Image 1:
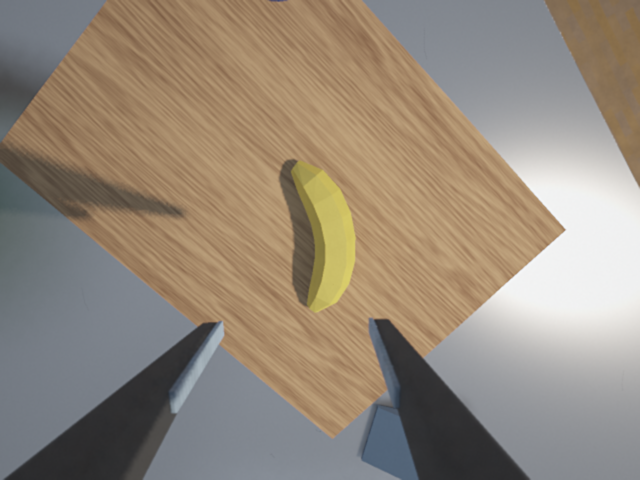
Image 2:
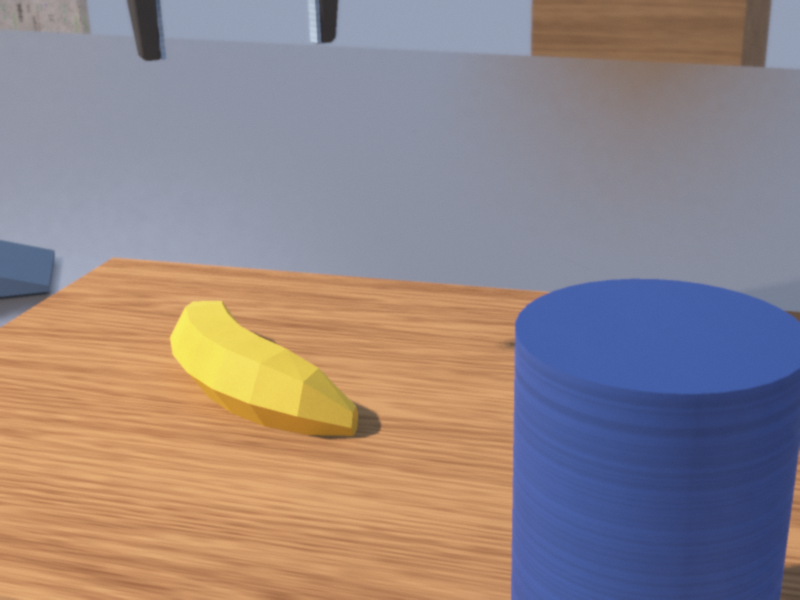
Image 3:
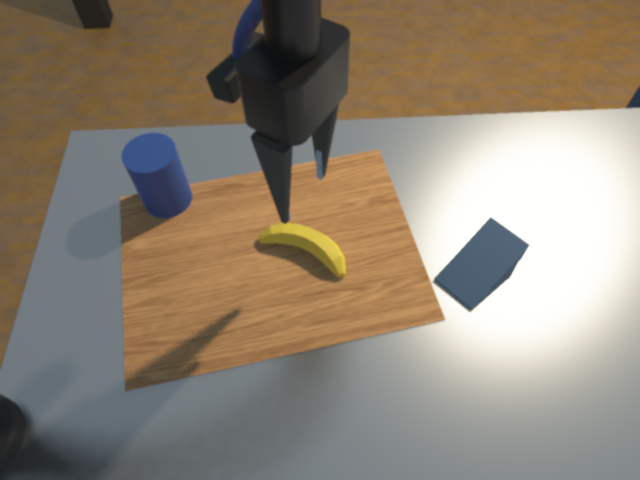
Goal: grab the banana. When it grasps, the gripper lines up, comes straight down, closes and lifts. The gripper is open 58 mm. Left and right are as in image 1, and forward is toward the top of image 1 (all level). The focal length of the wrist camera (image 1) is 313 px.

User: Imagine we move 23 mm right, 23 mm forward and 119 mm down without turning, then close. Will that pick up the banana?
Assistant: Yes.

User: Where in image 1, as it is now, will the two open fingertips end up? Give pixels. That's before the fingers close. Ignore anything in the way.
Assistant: (298, 226) and (374, 224)

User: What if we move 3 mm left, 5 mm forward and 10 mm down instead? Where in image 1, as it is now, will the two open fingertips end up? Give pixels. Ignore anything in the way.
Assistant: (222, 306) and (357, 303)

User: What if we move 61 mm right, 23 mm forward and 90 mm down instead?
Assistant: (352, 233) and (438, 231)

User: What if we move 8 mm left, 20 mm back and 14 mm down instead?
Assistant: (218, 354) and (344, 351)
